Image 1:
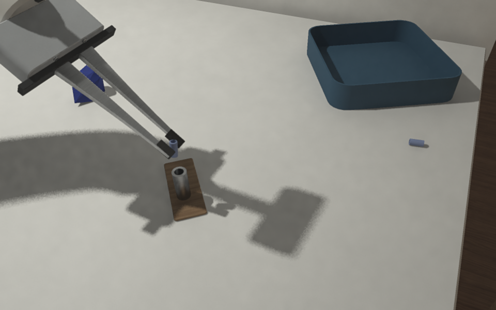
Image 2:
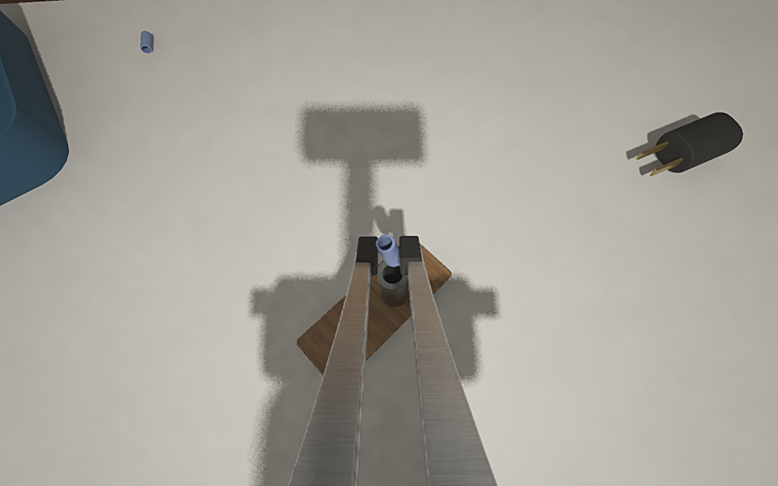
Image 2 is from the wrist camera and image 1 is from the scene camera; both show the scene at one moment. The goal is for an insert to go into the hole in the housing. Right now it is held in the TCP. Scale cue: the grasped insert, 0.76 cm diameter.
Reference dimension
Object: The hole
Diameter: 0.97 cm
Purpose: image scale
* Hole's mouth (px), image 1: (179, 171)
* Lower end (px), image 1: (174, 155)
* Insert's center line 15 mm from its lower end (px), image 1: (173, 142)
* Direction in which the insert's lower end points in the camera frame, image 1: [-0.05, 0.84, 0.55]
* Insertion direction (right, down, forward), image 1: [0.03, 0.75, 0.67]
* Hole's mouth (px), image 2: (392, 273)
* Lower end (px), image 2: (393, 258)
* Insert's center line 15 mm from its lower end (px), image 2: (385, 244)
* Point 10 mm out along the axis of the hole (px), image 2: (391, 266)
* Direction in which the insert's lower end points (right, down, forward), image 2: [0.22, 0.38, 0.90]
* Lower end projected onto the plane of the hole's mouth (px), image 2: (395, 275)
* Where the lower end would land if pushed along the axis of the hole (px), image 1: (177, 172)

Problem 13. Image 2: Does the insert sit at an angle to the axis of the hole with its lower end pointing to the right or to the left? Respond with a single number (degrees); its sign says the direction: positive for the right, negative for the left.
9.7

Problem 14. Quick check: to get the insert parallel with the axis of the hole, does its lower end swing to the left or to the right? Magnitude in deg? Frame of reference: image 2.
Left, 9.7°
